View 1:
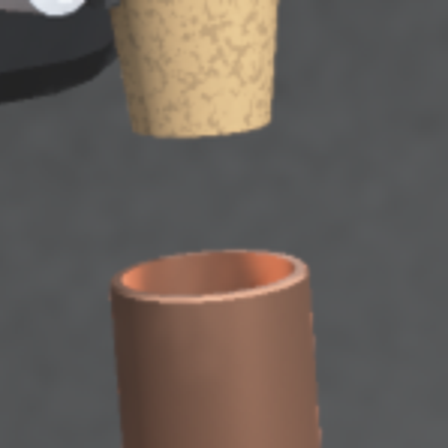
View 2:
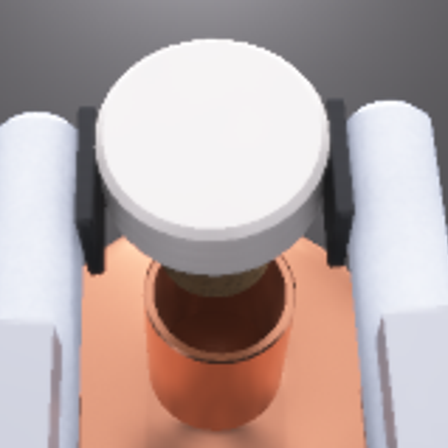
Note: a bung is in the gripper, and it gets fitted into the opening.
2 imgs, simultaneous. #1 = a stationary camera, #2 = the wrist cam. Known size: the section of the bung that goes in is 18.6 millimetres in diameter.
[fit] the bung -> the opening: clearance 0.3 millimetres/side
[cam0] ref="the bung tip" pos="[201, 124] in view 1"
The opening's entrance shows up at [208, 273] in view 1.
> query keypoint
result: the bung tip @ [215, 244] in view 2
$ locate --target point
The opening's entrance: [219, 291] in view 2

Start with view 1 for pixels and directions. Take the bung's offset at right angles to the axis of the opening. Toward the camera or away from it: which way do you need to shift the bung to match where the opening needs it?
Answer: Toward
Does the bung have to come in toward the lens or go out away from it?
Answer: in
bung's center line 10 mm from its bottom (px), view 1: [195, 33]
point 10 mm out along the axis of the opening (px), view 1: [202, 184]
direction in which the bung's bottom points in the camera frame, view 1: [0.06, 0.95, 0.31]
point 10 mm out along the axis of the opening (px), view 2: [221, 260]
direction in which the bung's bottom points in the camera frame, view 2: [0.03, 0.50, 0.87]
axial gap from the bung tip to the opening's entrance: 16 mm
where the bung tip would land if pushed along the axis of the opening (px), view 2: [212, 296]
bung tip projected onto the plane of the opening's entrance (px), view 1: [211, 270]
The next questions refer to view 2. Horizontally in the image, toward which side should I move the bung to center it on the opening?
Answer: The right.
